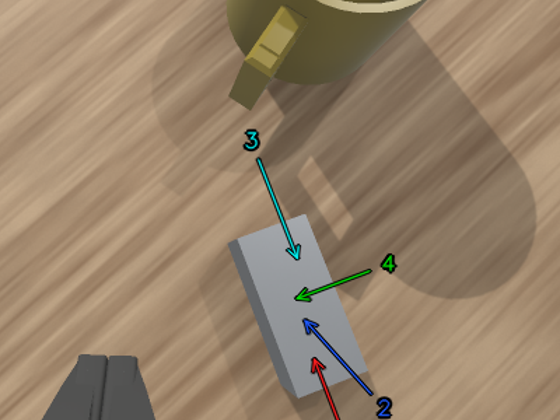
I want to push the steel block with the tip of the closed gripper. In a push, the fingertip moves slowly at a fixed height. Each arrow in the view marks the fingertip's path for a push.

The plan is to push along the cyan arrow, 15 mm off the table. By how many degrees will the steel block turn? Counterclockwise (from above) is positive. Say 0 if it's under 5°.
-23
